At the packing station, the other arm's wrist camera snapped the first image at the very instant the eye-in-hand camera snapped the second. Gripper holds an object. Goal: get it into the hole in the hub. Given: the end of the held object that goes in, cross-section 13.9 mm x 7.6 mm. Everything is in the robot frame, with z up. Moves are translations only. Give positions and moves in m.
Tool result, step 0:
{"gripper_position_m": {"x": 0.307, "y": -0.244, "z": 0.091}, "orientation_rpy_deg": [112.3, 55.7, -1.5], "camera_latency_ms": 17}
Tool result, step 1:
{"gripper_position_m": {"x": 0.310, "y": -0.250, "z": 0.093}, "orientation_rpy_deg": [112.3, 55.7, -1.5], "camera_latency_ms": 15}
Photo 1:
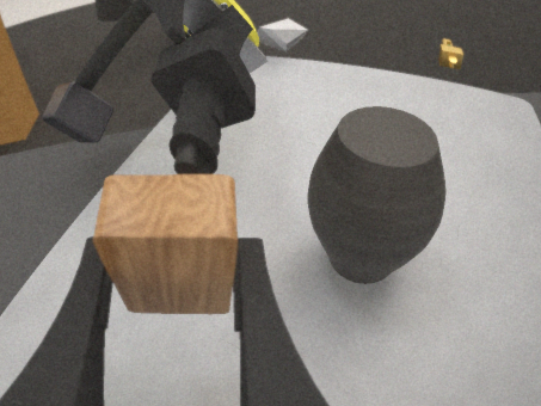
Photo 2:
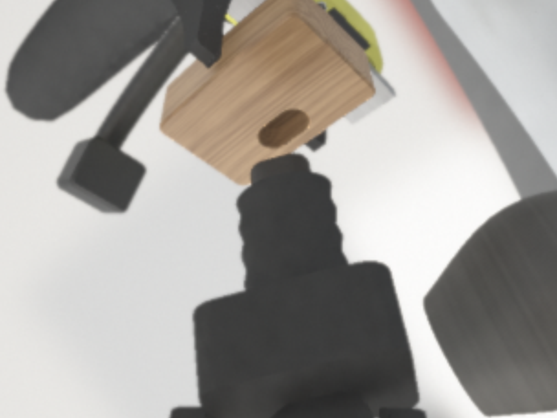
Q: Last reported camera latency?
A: 15 ms
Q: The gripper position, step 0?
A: {"x": 0.307, "y": -0.244, "z": 0.091}
